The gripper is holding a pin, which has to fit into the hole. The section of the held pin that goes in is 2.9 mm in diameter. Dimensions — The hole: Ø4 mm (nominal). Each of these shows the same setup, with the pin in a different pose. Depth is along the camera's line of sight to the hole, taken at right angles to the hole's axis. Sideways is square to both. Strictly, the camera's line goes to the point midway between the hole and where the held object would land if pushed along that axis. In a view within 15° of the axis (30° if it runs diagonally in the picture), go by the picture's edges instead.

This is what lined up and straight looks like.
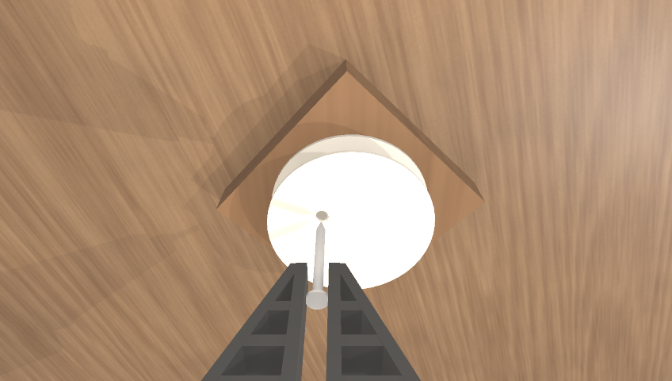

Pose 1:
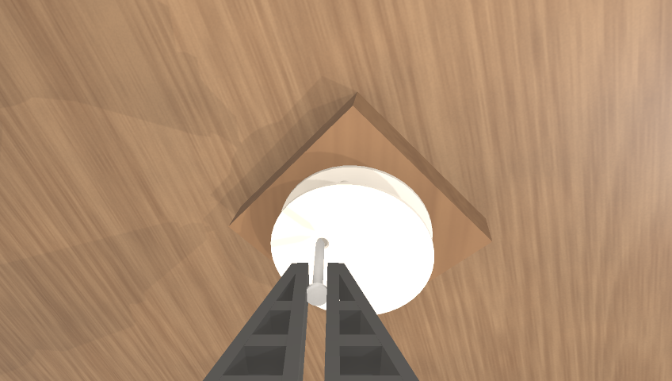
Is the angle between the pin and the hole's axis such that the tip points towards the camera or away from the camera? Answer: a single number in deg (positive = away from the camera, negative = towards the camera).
14
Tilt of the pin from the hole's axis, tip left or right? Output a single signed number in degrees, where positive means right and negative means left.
-5
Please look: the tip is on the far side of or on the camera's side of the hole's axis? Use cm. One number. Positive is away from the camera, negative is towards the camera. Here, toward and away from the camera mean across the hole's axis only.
-0.4
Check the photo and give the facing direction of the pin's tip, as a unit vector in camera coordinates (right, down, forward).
[-0.01, -0.30, 0.95]

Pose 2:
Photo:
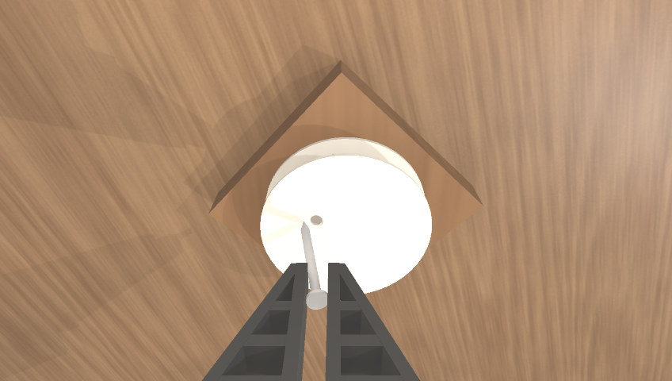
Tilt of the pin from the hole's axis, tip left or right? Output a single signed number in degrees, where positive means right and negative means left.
-9
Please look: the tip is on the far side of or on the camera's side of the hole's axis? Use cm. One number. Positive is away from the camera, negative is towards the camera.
0.1
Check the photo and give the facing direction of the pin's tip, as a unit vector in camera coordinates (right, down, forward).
[-0.16, -0.52, 0.84]

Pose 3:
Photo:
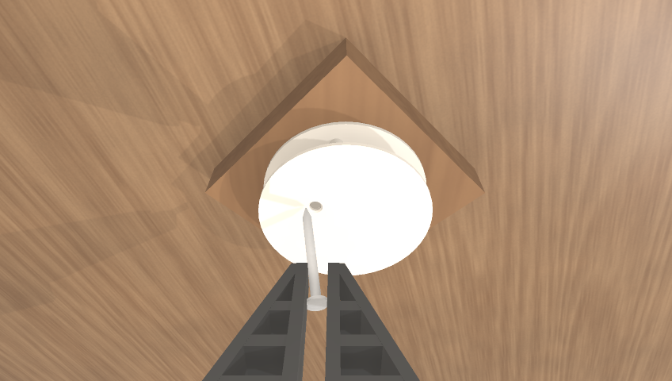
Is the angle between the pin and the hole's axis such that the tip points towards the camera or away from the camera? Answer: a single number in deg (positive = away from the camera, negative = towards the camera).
-5
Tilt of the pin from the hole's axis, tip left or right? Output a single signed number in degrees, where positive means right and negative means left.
-8
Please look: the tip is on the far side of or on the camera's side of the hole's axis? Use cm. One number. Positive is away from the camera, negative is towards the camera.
0.0
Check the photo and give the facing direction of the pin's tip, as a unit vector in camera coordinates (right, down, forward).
[-0.13, -0.69, 0.71]

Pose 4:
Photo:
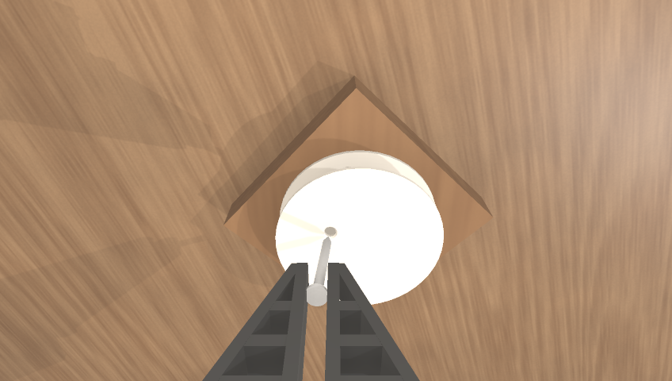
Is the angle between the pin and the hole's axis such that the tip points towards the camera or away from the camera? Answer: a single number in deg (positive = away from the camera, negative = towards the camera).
10
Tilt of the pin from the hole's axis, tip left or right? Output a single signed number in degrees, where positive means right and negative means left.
4
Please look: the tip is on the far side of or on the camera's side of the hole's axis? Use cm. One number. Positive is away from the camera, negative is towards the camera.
0.1
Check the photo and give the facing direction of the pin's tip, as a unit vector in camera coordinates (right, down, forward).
[0.07, -0.33, 0.94]

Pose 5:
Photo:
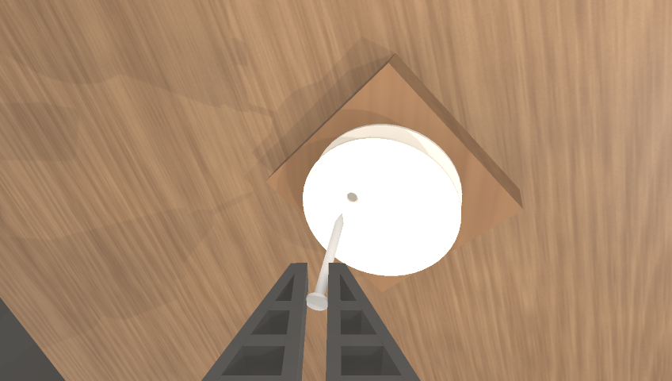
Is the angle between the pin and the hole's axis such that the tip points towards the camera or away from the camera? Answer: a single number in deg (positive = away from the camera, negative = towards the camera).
-7
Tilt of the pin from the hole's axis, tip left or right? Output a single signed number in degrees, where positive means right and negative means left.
-7
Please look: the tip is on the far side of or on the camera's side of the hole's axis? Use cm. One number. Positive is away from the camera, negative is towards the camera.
-0.3
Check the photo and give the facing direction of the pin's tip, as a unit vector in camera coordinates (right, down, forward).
[0.20, -0.62, 0.76]

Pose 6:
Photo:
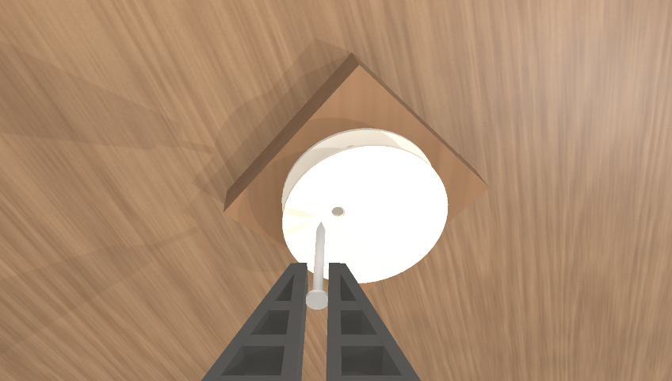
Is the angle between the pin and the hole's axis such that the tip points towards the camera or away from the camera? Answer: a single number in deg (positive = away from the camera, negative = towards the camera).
2
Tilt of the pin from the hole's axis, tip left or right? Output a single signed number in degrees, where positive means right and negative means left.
7
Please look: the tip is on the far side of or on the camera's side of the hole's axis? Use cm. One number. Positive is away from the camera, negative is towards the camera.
0.1
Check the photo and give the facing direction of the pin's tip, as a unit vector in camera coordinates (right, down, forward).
[0.00, -0.51, 0.86]

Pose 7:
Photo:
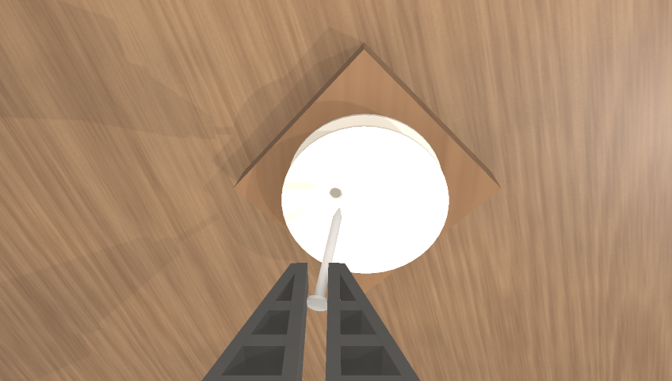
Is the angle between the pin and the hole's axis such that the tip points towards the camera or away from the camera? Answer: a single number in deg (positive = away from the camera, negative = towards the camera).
-18
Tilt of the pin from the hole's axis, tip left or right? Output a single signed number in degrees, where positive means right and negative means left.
4
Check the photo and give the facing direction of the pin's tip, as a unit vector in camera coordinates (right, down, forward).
[0.17, -0.69, 0.70]
